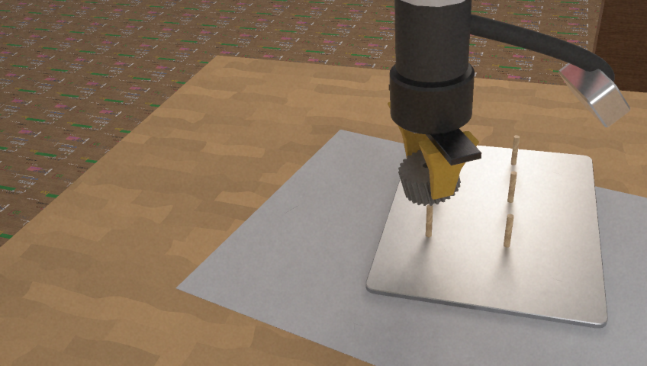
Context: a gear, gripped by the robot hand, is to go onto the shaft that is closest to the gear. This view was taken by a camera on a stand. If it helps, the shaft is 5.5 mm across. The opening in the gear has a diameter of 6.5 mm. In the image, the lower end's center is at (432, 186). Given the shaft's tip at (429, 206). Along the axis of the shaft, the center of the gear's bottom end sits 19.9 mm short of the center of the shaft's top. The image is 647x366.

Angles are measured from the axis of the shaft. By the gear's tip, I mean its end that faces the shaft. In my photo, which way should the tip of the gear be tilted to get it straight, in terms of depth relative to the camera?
Toward the camera
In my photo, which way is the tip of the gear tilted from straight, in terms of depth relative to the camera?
Away from the camera
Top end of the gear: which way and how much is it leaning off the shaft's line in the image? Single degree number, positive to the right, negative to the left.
-14°
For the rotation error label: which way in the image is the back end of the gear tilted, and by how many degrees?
Left, 14°
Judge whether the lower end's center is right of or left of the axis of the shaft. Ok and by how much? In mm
1.3 mm right
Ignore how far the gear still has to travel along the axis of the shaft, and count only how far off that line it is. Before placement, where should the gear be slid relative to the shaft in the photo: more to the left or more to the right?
It should be slid more to the left.
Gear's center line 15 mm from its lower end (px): (428, 173)
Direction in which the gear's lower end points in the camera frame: [0.30, 0.76, 0.58]
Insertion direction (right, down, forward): [0.05, 0.83, 0.56]
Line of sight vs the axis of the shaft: 54 deg
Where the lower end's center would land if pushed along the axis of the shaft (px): (431, 206)
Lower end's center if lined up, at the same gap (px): (430, 187)
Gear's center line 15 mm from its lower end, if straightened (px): (433, 171)
